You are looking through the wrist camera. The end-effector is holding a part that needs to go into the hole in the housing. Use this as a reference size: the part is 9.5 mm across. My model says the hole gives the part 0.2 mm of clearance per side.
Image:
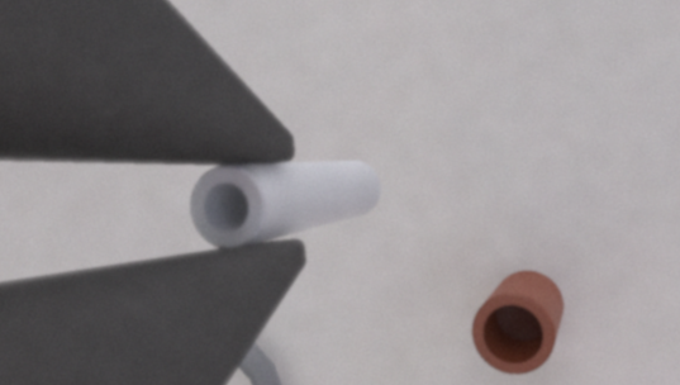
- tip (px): [353, 188]
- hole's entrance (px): [512, 334]
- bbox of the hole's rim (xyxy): [482, 304, 543, 363]
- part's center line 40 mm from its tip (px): [260, 202]
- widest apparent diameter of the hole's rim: 62 px
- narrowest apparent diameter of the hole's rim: 57 px
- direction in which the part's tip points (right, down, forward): [0.33, -0.03, 0.94]
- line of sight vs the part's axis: 17°
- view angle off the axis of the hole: 13°
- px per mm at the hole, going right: 6.2
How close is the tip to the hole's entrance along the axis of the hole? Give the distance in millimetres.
Can't tell exactly when looking along the axis: roughly 0 to 12 mm. A side view would settle it.
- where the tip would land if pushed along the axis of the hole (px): [363, 187]
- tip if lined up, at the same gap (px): [508, 341]
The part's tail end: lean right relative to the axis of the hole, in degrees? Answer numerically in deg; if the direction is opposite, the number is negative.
0
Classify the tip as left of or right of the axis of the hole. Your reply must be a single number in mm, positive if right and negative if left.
-25.8
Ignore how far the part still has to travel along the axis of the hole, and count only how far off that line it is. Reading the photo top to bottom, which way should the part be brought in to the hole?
Toward the bottom
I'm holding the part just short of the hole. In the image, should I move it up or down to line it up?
down
